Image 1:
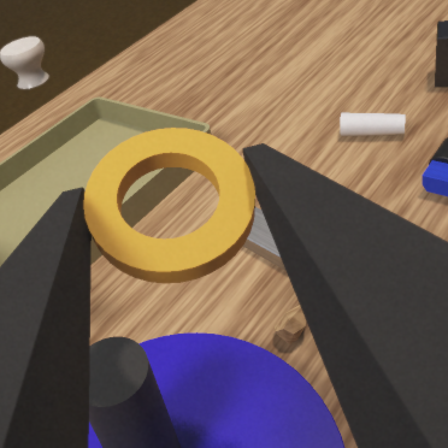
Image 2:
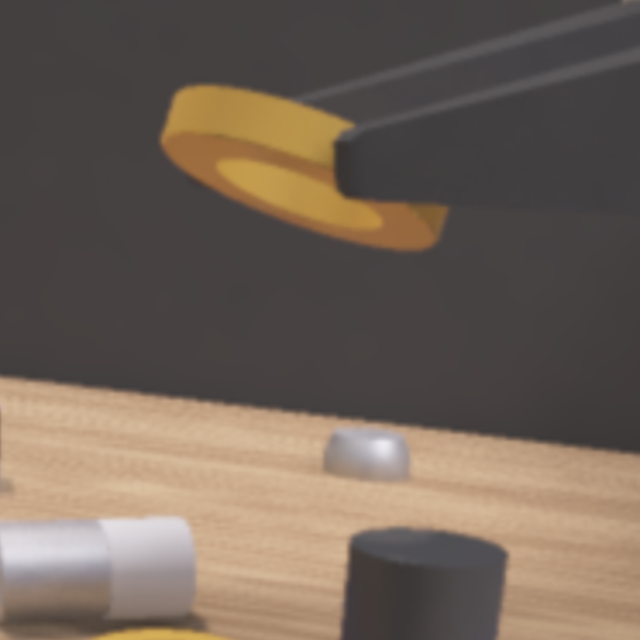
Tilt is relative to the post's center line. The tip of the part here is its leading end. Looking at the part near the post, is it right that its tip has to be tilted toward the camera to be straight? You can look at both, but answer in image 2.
No

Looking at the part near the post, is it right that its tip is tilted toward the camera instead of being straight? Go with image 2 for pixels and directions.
Yes

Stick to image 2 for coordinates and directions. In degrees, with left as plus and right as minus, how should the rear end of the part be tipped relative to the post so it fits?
+13°

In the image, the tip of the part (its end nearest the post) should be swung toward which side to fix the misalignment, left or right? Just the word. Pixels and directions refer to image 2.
right

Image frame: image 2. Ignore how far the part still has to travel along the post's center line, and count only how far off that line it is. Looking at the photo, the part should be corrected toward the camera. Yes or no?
Yes

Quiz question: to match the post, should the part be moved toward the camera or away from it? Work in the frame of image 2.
Toward it

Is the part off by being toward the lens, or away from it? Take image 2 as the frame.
Away from the lens, 20 mm.

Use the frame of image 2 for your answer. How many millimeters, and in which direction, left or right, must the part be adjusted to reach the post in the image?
24 mm, right

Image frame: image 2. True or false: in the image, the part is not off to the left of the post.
False

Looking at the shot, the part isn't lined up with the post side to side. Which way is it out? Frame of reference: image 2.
Left
